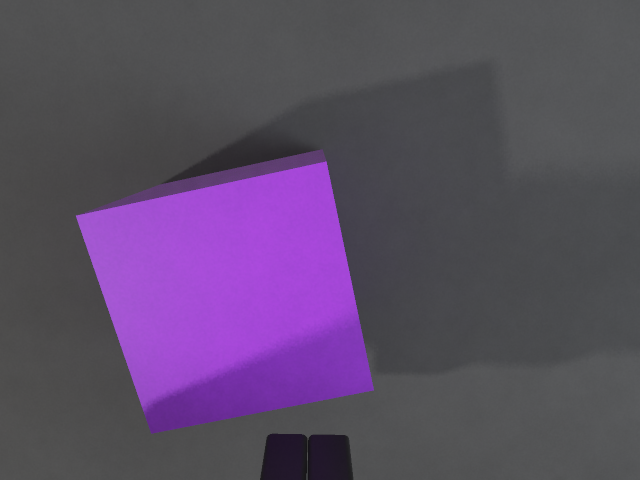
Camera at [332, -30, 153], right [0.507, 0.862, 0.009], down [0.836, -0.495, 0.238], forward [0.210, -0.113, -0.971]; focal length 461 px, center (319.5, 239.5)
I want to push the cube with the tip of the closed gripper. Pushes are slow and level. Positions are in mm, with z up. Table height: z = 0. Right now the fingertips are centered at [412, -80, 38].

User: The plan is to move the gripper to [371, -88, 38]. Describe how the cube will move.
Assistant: It slides, and turns clockwise by about 20° (seen from above).

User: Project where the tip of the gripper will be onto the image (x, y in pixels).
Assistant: [204, 362]

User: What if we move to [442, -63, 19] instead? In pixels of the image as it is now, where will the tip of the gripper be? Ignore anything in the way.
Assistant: [398, 463]

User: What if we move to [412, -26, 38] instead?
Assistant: [474, 372]
